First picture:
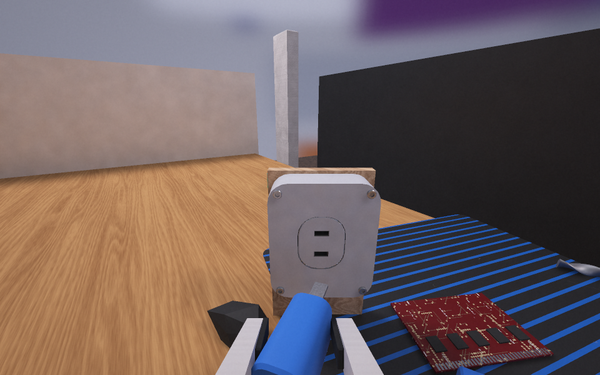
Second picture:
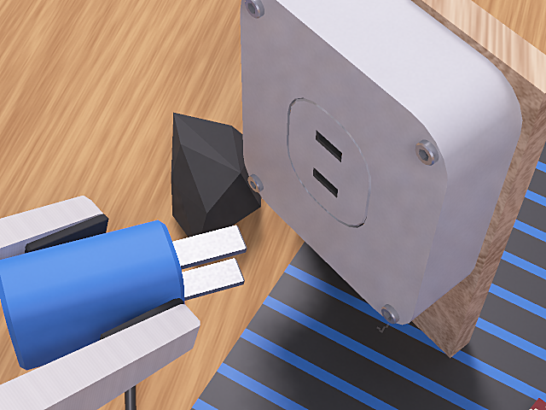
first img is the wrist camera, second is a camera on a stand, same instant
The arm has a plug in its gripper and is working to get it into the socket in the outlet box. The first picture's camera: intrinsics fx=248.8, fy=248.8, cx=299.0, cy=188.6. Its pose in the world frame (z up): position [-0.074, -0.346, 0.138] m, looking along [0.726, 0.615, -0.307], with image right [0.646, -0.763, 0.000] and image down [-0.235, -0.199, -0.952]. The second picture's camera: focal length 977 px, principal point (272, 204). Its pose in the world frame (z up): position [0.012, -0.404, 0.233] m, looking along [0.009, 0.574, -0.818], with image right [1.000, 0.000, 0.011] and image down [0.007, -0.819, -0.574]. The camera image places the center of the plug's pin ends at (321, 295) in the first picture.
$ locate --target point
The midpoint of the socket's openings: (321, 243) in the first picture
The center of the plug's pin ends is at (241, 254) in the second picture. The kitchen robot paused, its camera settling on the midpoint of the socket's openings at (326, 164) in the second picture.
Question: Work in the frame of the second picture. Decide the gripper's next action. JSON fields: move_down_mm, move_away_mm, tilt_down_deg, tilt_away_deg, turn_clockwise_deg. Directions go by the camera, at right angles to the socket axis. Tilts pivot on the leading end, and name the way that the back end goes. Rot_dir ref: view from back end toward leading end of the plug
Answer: {"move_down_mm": -5.4, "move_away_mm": -13.9, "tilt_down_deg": 19, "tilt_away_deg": -7, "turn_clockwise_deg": 0}

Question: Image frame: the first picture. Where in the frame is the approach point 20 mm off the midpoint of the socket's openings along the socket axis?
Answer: (325, 266)

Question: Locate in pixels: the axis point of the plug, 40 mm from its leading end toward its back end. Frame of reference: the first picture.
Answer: (289, 370)

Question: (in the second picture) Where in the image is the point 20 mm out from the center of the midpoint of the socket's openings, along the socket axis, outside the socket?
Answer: (254, 214)

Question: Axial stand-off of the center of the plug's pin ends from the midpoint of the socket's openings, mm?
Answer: 22.4 mm

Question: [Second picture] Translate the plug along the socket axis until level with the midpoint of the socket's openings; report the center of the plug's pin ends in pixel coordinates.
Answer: (318, 200)

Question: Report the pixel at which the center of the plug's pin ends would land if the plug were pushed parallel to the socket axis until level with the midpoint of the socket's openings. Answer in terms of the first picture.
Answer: (318, 267)

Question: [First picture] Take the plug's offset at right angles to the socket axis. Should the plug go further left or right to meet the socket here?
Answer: right

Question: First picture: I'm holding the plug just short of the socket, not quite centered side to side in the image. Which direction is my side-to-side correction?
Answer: Rightward.

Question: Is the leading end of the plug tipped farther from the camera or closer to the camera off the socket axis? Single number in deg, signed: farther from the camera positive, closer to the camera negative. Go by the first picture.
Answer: 6.4

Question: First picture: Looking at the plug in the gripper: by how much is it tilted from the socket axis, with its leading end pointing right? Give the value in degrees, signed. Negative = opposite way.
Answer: 19.5

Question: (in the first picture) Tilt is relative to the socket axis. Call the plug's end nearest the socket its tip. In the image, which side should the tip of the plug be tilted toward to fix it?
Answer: Left
